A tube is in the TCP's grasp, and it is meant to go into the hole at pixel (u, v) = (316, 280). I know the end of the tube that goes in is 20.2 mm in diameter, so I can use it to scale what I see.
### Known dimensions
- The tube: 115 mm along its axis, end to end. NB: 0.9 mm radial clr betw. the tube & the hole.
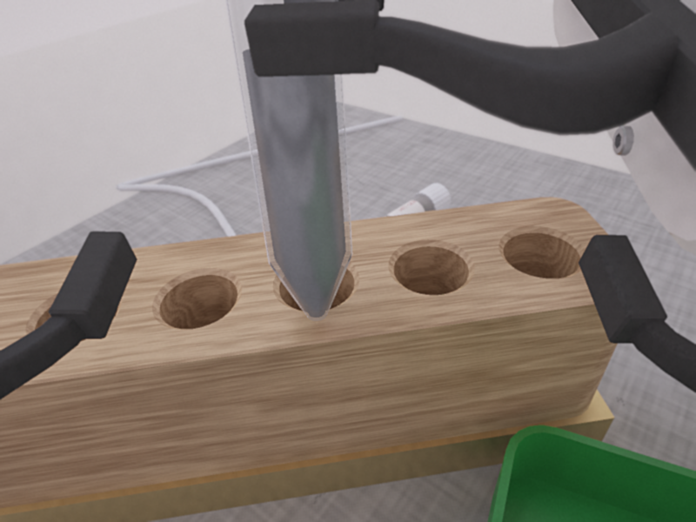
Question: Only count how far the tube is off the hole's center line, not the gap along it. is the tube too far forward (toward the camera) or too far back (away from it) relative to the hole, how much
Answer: too far forward, 16.2 mm
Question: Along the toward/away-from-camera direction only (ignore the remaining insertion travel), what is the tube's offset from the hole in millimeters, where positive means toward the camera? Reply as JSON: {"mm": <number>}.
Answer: {"mm": 16.2}
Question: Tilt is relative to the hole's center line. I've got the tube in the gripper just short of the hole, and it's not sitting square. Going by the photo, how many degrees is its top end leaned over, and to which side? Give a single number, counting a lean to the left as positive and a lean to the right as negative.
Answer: -2°
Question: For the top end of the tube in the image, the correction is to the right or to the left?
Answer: left
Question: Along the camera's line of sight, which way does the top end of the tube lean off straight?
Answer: Away from the camera
